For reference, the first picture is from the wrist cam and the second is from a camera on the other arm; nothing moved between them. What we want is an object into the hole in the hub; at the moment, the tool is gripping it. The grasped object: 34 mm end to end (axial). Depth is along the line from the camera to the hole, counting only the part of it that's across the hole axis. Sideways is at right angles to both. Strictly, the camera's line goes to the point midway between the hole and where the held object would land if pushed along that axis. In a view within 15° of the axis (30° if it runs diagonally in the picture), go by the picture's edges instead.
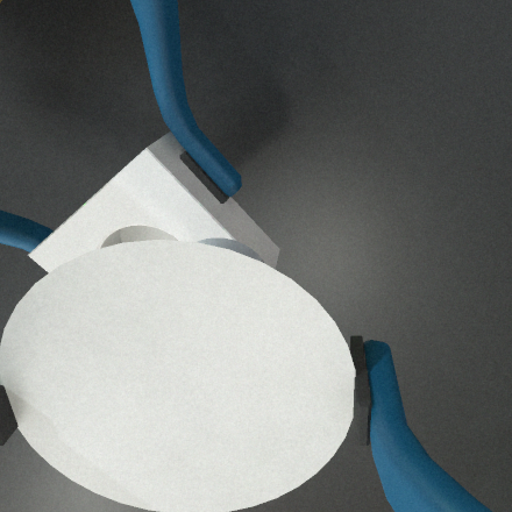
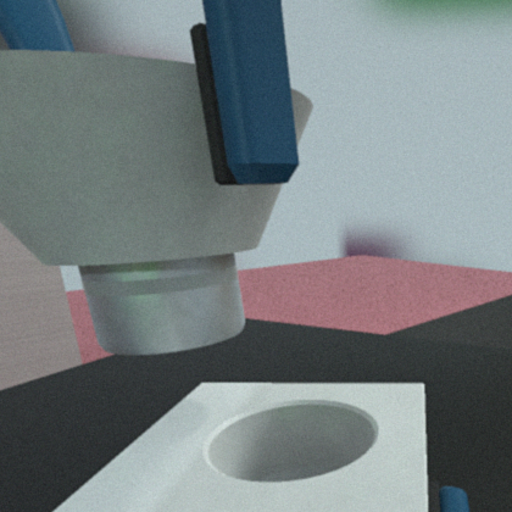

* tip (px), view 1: (221, 280)
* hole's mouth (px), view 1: (146, 271)
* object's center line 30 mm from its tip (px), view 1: (188, 380)
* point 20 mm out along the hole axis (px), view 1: (109, 320)
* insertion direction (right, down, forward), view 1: [0.03, -0.41, 0.91]
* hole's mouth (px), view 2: (294, 433)
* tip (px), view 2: (177, 336)
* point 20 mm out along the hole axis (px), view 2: (283, 305)
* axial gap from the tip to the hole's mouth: 13 mm
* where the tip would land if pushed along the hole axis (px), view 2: (188, 406)
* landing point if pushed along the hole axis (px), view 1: (233, 253)
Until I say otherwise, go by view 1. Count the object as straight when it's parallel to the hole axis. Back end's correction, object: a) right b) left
b
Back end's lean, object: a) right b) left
a
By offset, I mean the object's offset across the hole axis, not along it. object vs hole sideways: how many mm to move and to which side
16 mm, left
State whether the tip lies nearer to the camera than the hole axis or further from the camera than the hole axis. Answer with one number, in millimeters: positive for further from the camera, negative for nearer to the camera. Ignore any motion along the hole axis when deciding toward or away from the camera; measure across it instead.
-16
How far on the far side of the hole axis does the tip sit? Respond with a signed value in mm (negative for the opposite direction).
-16
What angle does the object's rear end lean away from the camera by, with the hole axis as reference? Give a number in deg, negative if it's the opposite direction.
-3
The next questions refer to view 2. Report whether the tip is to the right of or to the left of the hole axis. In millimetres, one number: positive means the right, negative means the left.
-15
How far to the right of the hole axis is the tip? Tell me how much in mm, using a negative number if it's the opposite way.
-15
